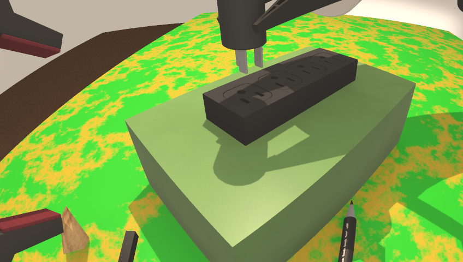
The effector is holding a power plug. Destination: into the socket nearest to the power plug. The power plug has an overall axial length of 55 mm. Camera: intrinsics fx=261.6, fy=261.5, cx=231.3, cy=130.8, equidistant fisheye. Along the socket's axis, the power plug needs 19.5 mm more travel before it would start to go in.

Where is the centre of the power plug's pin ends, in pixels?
[246, 67]

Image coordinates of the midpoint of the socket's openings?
[247, 94]

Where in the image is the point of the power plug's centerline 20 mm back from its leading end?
[243, 37]

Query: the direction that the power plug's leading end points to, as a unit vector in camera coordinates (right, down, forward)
[0.09, 0.80, 0.59]

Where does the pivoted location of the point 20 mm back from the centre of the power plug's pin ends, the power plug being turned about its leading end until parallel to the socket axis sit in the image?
[243, 37]

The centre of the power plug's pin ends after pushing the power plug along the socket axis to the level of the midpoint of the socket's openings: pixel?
[247, 94]
